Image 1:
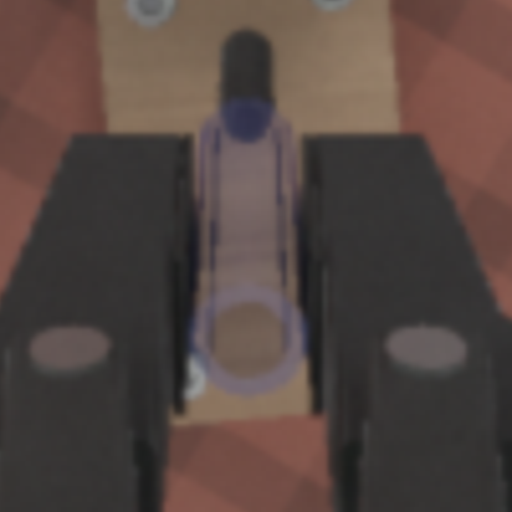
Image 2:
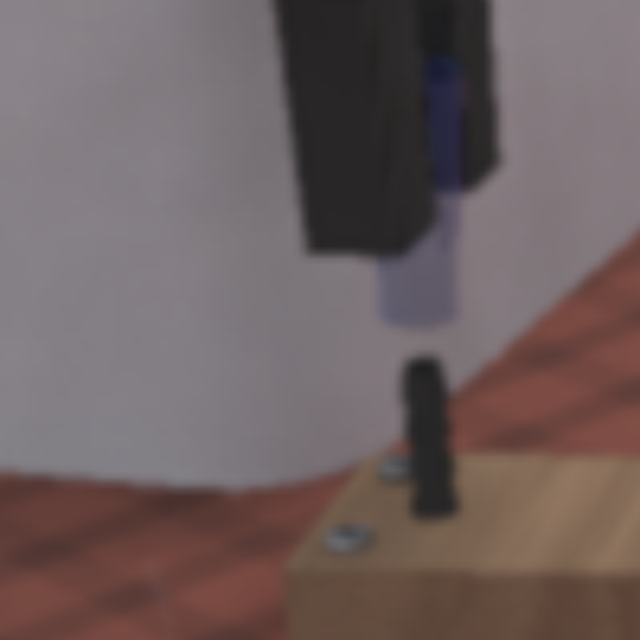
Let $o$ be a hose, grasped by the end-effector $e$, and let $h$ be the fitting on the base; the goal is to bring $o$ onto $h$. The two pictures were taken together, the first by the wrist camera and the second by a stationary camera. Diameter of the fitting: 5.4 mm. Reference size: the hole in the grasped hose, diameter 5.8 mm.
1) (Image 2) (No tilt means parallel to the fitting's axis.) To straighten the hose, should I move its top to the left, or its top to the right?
Top to the left
